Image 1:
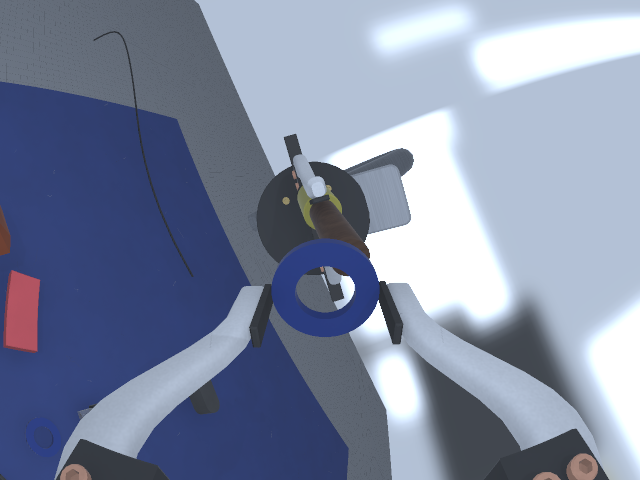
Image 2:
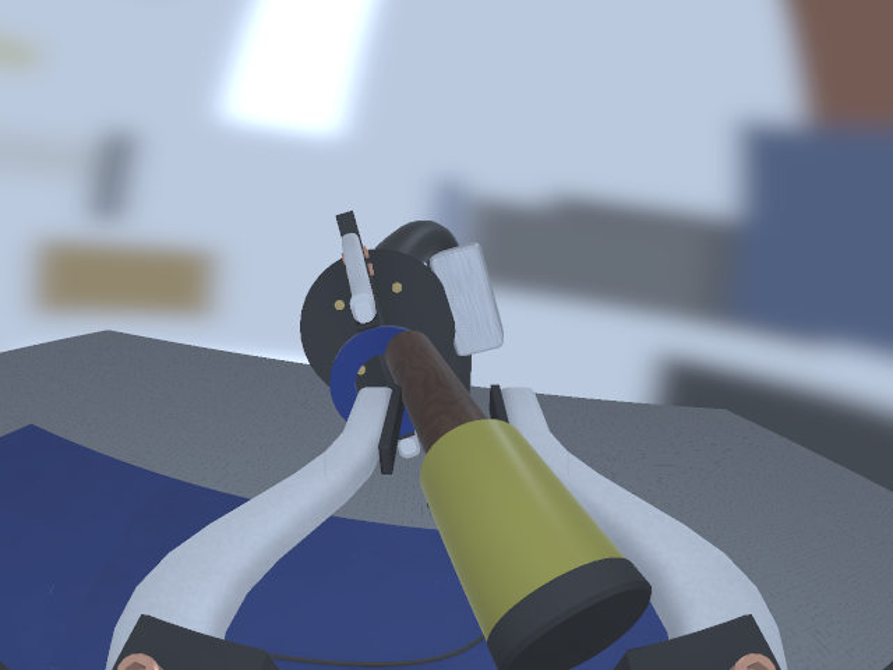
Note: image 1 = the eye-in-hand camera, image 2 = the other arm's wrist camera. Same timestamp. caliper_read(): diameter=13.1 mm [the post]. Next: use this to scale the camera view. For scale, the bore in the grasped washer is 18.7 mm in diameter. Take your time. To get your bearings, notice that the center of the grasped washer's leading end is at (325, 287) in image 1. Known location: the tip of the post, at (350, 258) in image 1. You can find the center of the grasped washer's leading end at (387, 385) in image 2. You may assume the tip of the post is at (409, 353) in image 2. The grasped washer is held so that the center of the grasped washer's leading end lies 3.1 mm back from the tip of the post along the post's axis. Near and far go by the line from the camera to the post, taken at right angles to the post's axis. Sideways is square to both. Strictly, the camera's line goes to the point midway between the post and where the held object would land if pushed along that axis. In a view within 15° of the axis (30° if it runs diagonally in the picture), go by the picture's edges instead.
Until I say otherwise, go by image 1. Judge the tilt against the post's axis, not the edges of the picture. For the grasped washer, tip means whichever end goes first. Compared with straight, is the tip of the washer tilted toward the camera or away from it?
The tip is tilted 7° away from the camera.
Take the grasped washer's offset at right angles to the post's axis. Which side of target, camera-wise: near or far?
Far.
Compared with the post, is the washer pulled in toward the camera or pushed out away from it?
Pushed out
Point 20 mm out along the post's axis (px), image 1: (370, 291)
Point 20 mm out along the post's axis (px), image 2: (395, 329)
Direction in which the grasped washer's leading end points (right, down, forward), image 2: [0.19, 0.20, -0.96]
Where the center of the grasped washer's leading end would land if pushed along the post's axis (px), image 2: (389, 390)
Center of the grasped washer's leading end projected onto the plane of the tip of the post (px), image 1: (323, 283)
